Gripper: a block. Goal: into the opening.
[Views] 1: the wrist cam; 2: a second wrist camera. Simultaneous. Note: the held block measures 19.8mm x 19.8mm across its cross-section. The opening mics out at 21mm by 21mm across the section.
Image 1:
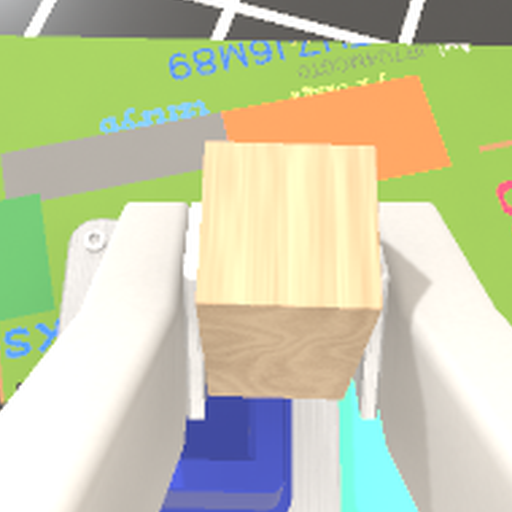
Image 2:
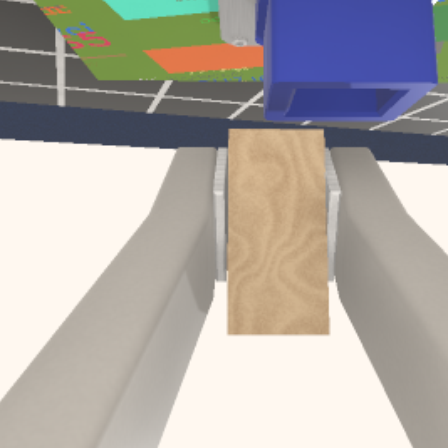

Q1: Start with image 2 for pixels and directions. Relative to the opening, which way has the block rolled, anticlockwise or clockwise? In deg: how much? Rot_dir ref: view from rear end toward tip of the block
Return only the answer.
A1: 0 deg
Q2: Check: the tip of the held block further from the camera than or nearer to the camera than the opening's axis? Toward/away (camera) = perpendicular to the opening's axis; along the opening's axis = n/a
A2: Further
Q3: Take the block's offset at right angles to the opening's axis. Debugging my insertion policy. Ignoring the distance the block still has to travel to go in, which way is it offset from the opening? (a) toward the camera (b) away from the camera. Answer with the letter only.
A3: b
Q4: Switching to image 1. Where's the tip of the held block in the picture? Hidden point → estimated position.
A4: [276, 333]
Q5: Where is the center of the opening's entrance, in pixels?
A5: [182, 382]
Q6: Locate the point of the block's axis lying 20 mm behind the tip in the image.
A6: [282, 286]
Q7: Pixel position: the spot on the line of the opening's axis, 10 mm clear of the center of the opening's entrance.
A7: [178, 364]
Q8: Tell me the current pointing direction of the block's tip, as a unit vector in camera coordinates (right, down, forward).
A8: [0.00, 0.45, 0.89]
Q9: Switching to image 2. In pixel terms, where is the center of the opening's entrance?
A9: [341, 104]
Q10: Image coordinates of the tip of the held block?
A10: [273, 138]
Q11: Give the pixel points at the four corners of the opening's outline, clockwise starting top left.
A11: [298, 89], [403, 90], [377, 116], [288, 115]
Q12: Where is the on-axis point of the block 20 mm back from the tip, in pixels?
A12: [273, 228]
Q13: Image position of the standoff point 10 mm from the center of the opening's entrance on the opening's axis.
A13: [342, 149]
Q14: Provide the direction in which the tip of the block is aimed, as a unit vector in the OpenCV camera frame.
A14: [0.00, -0.98, 0.20]
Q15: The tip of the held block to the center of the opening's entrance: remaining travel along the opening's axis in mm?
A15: 6 mm
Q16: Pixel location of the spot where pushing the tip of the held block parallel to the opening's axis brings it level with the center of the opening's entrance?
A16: [272, 111]
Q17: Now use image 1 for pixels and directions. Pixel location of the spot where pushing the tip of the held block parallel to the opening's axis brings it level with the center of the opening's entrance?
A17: [275, 345]
